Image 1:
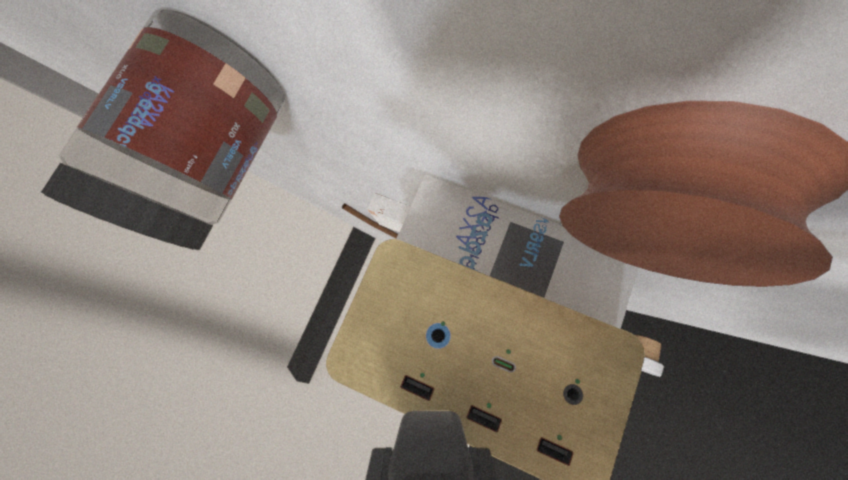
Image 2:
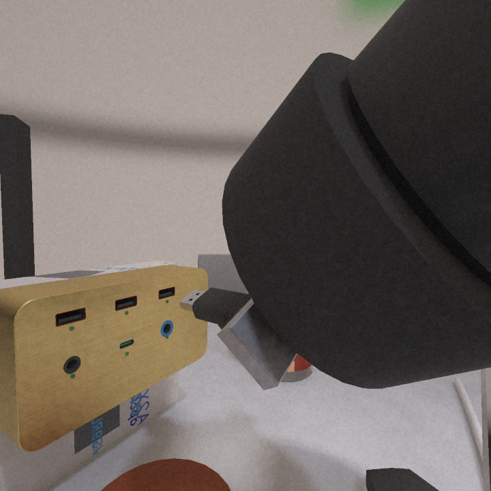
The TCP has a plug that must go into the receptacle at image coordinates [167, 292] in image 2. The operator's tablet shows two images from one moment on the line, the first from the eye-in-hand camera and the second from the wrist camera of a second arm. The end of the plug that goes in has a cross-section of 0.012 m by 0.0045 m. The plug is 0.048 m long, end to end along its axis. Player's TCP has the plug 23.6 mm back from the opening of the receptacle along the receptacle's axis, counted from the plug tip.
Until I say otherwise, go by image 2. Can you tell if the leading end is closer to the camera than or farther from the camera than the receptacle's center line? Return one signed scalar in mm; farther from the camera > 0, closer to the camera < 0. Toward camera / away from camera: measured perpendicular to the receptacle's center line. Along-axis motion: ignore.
-8
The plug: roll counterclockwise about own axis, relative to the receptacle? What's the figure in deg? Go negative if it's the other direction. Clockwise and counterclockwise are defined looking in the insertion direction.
22.7
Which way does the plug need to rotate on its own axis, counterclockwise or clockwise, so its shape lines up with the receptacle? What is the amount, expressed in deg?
22.7 deg clockwise
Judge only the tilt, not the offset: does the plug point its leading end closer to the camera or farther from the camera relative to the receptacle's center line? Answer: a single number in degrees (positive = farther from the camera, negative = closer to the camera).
3.5
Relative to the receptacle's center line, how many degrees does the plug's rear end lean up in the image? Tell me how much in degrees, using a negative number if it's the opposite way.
-1.2
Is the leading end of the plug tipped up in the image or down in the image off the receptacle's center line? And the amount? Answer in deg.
1.2 deg up
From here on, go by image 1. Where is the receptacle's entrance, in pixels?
(417, 387)
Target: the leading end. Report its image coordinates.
(431, 417)
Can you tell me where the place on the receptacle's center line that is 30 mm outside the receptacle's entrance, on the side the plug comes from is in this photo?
(407, 406)
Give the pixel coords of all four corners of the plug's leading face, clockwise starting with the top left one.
(412, 409), (449, 409), (449, 424), (412, 424)
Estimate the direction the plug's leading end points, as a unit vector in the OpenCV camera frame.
[0.00, 0.19, 0.98]
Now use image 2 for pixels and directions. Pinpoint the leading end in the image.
(187, 298)
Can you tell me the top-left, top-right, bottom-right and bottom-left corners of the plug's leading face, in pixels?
(178, 301), (194, 289), (196, 296), (181, 308)
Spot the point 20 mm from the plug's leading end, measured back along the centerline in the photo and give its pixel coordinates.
(216, 305)
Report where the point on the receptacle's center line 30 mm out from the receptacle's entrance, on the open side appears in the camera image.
(206, 300)
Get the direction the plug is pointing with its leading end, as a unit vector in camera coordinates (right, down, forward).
[-0.82, -0.06, 0.58]
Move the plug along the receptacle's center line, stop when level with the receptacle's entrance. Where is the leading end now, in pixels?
(156, 292)
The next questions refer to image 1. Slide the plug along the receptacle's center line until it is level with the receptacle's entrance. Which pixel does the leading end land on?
(434, 400)
